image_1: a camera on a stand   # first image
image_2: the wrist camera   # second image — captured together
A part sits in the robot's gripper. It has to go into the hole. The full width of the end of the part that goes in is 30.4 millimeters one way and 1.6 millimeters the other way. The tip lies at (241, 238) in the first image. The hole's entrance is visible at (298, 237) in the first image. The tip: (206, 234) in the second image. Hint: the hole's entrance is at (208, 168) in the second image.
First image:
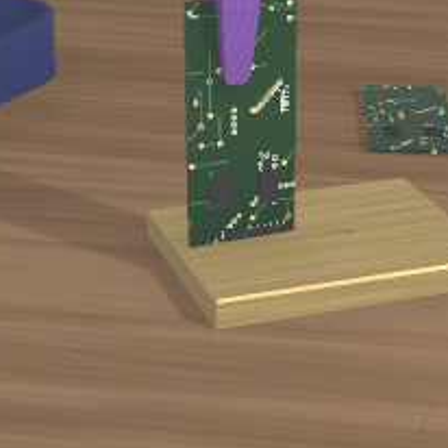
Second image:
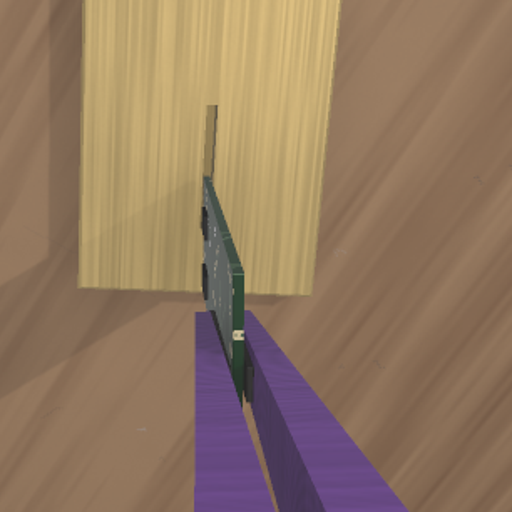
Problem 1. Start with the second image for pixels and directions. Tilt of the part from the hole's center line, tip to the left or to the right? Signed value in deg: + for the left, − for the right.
-1.2
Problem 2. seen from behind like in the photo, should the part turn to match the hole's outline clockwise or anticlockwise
clockwise
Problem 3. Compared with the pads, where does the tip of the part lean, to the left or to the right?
Right
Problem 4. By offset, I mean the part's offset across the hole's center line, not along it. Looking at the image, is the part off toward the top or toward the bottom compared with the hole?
It's off toward the bottom of the image.
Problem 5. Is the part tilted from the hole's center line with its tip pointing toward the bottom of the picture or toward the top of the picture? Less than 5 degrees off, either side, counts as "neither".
neither
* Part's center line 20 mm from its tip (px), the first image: (241, 168)
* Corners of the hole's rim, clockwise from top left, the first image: (243, 243), (349, 228), (353, 232), (246, 247)
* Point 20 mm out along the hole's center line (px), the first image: (300, 169)
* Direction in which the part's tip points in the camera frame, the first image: [0.00, 0.93, 0.37]
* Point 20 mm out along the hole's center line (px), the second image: (217, 185)
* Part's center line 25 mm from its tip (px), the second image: (214, 269)
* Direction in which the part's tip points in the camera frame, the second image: [0.02, -0.21, 0.98]
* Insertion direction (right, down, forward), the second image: [0.00, -0.20, 0.98]
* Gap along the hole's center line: 2 mm
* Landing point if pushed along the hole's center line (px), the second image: (205, 231)
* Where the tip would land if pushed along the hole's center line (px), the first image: (241, 246)
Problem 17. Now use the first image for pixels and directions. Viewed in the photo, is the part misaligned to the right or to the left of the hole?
Left
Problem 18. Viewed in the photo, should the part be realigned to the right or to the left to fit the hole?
Right
